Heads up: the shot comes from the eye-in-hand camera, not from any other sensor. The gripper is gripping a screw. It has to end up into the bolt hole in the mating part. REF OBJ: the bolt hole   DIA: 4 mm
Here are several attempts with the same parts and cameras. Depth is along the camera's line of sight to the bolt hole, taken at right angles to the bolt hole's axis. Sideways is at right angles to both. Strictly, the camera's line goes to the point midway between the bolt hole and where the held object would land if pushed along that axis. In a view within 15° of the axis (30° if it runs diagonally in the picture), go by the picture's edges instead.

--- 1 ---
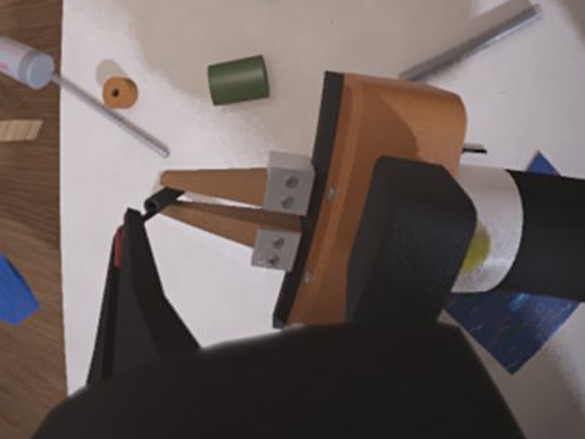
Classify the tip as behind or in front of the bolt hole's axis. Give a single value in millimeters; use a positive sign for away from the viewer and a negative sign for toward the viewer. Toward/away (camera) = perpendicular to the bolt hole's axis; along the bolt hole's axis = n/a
-0.6
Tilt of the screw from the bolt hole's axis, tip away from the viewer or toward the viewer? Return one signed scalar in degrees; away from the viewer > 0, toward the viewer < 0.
+1
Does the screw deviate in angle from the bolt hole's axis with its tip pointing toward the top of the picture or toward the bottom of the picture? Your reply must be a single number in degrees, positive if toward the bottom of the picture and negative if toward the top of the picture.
+1
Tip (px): (154, 211)
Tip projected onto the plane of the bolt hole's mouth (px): (155, 210)

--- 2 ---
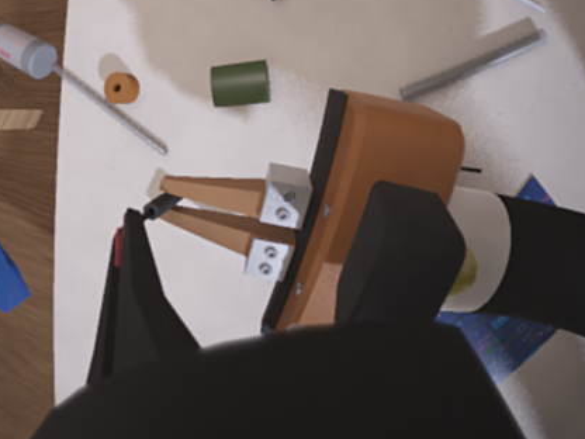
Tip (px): (146, 215)
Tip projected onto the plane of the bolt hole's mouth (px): (150, 212)

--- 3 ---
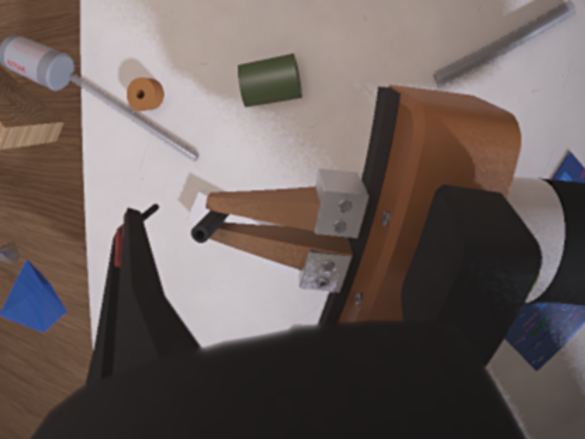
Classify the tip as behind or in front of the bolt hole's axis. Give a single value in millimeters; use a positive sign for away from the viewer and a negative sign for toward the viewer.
+5.6
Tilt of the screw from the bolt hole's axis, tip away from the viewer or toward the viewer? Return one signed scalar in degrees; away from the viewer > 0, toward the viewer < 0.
-3
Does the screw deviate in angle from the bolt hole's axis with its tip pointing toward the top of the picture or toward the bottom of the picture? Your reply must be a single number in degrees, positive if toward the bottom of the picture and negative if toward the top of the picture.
-1
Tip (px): (156, 206)
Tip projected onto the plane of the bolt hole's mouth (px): (156, 206)

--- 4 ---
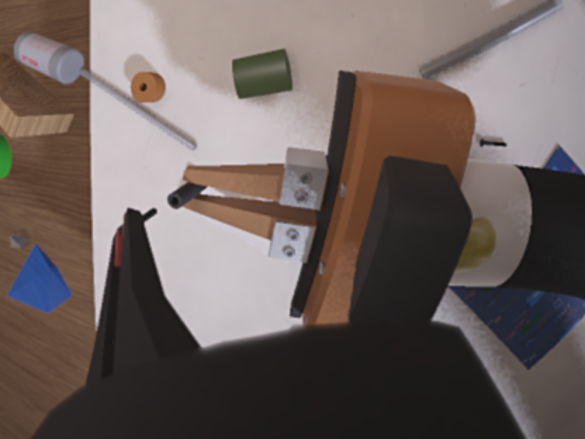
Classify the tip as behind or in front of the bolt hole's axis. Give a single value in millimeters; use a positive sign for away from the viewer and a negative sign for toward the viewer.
-1.0
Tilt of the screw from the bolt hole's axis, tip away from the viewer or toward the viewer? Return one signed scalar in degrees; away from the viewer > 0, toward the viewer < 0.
+5
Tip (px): (154, 210)
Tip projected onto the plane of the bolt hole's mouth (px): (174, 197)

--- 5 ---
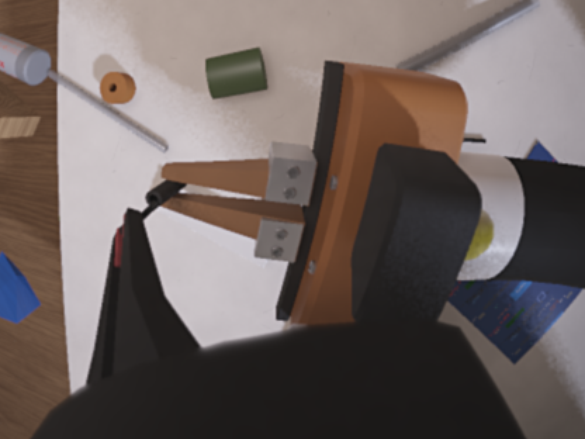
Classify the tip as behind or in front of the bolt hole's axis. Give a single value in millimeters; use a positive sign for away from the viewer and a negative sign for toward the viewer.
-0.9
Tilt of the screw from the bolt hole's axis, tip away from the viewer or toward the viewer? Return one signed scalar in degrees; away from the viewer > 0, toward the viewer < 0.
-7
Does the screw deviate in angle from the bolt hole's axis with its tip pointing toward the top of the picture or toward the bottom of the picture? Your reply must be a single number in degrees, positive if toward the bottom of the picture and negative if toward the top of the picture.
-5
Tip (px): (155, 204)
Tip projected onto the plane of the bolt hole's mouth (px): (158, 202)
